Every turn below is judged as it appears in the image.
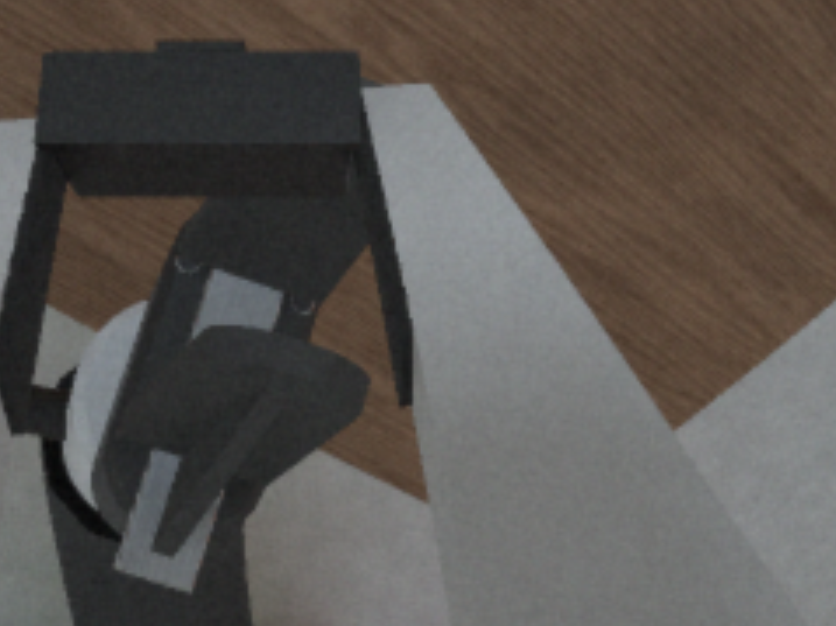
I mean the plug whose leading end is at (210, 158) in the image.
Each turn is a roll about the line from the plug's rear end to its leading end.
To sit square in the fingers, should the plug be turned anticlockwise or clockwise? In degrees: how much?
5.7° anticlockwise
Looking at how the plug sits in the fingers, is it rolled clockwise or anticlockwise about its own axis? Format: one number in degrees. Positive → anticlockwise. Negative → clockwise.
-5.7
